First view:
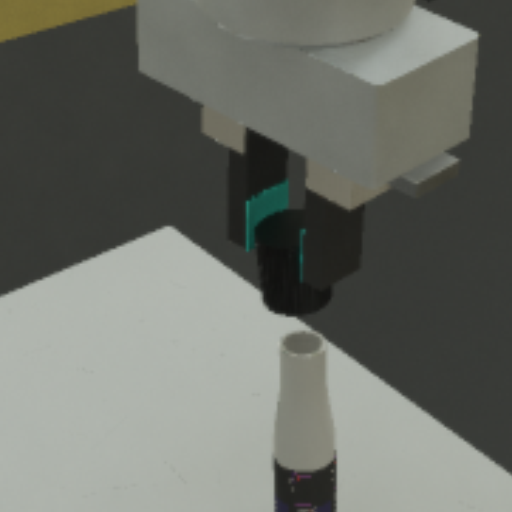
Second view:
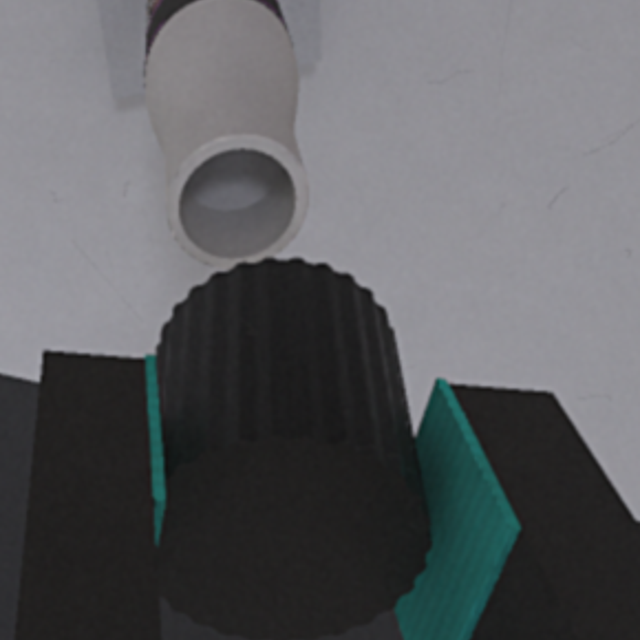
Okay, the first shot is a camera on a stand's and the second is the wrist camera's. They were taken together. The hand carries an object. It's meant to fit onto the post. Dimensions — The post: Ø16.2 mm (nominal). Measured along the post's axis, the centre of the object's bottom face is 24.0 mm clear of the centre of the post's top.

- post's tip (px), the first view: (302, 343)
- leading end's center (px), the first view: (297, 296)
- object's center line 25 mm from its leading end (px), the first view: (290, 233)
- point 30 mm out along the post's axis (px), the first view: (301, 270)
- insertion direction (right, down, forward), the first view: [0.03, 0.83, 0.55]
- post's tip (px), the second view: (236, 205)
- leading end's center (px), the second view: (272, 361)
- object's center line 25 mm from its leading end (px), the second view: (277, 533)
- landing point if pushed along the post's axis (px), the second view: (255, 254)
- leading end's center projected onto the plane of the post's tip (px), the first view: (298, 354)
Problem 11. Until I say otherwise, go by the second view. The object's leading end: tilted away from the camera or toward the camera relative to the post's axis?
toward
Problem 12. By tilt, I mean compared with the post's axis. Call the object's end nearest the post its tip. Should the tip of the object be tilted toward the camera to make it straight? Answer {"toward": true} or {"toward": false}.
{"toward": false}
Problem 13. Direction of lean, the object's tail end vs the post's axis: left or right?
left
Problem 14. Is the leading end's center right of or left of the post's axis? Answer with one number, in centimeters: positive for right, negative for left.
0.13
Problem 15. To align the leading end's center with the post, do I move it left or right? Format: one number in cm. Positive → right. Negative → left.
-0.13
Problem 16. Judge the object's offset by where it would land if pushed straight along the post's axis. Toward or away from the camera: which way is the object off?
Away from the camera
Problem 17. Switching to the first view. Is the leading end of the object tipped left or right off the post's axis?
right
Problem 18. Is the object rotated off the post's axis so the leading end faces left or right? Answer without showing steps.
right
